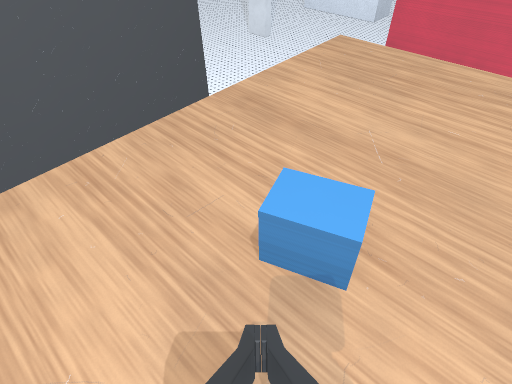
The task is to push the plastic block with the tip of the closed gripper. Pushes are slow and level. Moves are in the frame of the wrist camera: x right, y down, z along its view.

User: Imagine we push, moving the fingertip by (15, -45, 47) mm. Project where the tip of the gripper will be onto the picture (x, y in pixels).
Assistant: (285, 220)

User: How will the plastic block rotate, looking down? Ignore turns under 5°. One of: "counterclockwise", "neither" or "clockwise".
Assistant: clockwise

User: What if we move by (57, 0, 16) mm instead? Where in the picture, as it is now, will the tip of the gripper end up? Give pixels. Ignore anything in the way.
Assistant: (384, 323)
